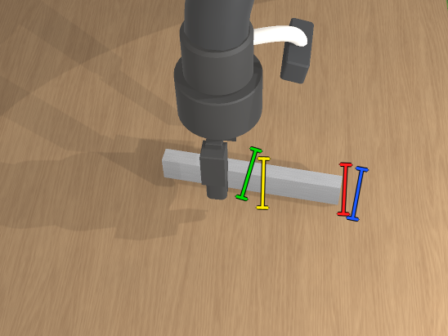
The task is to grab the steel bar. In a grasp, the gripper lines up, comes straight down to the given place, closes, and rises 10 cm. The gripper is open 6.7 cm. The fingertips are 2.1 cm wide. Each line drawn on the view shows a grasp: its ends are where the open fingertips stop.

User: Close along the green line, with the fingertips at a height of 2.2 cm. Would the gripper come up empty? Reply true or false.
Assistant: false
